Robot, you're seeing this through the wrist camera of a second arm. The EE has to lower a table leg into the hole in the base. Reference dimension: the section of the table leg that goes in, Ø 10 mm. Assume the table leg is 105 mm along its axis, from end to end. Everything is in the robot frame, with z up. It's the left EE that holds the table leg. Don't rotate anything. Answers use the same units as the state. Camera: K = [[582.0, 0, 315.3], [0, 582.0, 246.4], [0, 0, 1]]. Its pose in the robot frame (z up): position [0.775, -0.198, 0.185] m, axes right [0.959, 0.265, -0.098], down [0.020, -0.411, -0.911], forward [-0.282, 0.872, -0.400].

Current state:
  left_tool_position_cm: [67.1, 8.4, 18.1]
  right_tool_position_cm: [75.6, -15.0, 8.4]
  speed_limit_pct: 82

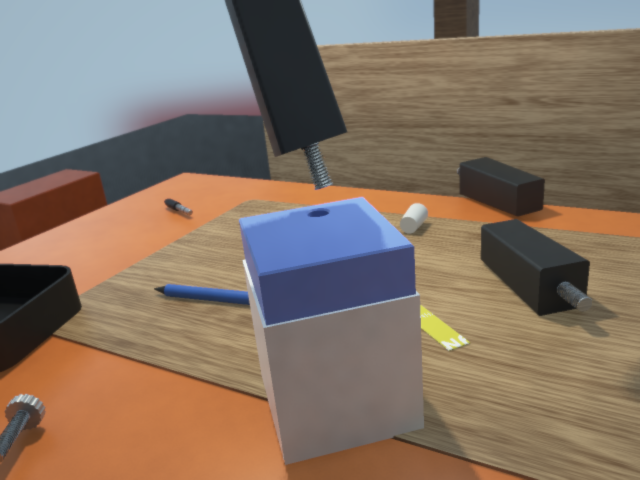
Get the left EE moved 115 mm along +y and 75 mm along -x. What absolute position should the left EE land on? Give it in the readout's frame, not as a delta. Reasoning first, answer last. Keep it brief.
Now at [67.1, 8.4, 18.1]
Move by [-7.5, 11.5, 0.0]
x: 67.1 - 7.5 = 59.6
y: 8.4 + 11.5 = 19.9
z: 18.1 + 0.0 = 18.1
Final answer: [59.6, 19.9, 18.1]
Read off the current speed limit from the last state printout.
82%
